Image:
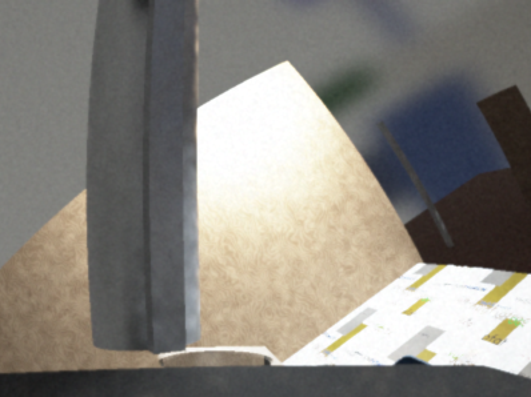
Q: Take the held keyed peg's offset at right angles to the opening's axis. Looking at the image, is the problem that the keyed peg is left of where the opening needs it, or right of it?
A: It's left of it.
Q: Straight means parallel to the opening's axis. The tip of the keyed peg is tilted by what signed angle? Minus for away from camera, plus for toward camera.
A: -3°
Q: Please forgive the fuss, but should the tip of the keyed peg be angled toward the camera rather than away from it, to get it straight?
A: Yes
